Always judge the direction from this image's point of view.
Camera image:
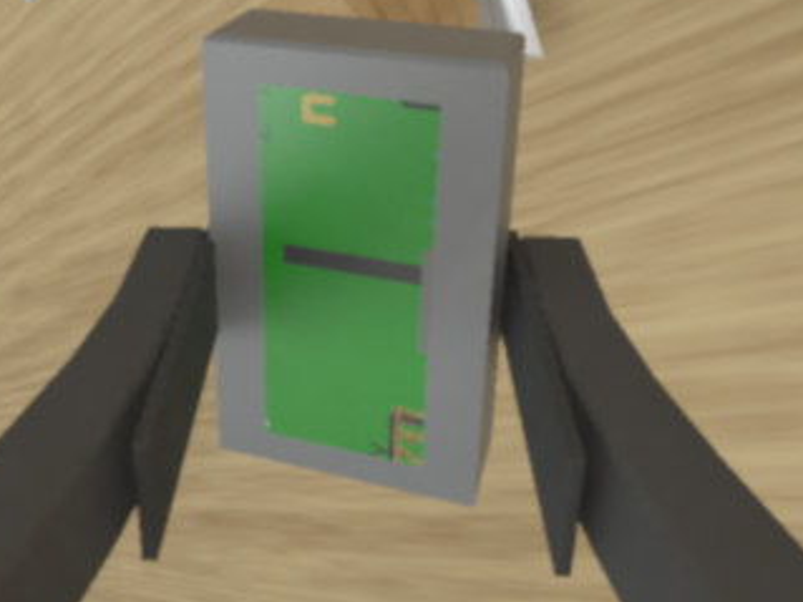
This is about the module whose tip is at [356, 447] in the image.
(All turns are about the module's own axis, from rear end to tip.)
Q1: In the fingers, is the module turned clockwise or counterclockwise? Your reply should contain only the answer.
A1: clockwise
